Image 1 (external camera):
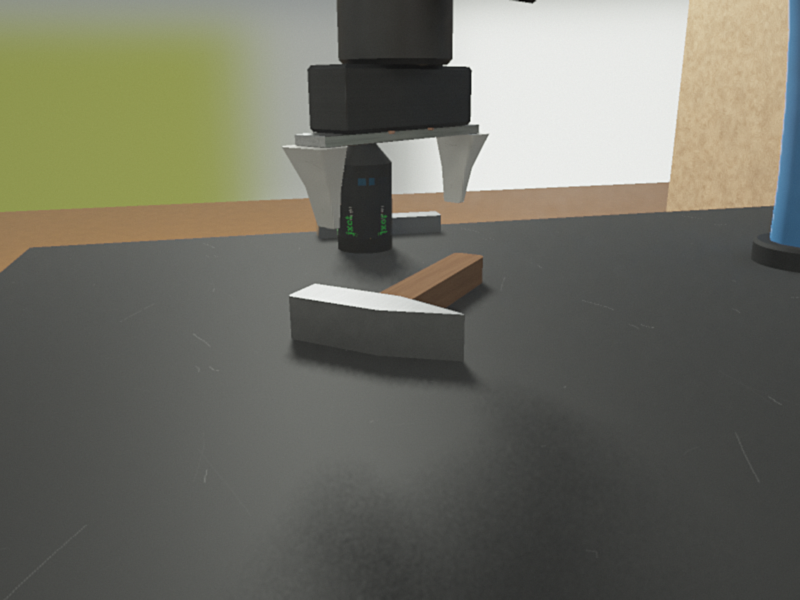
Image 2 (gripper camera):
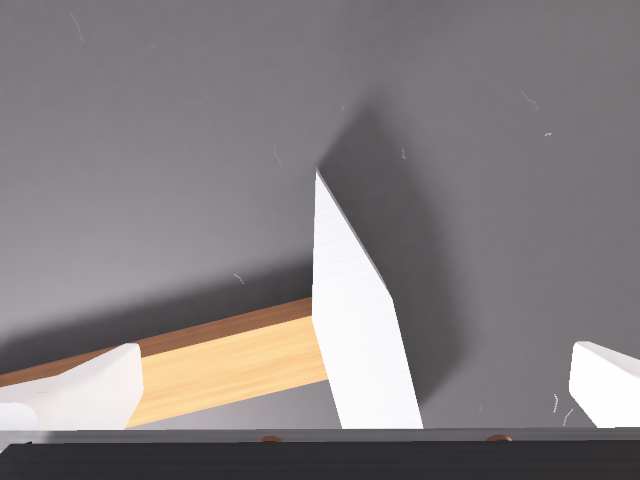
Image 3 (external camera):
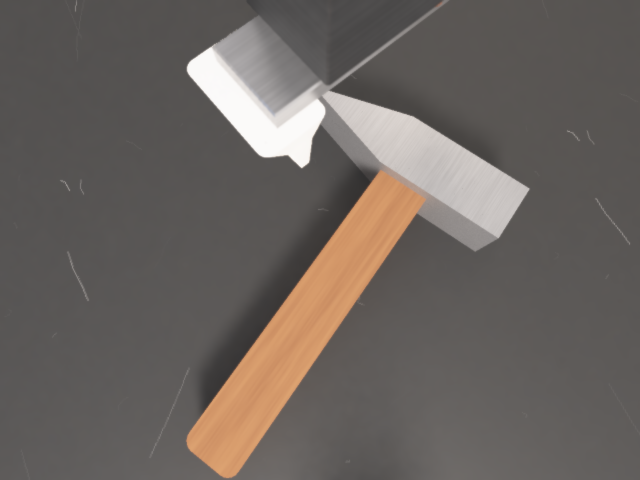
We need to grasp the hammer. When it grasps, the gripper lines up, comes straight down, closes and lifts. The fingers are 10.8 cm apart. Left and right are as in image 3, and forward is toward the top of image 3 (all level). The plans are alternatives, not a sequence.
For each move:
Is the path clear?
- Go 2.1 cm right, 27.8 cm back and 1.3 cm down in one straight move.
No.
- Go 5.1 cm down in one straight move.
Yes.
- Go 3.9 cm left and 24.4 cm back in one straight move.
Yes.
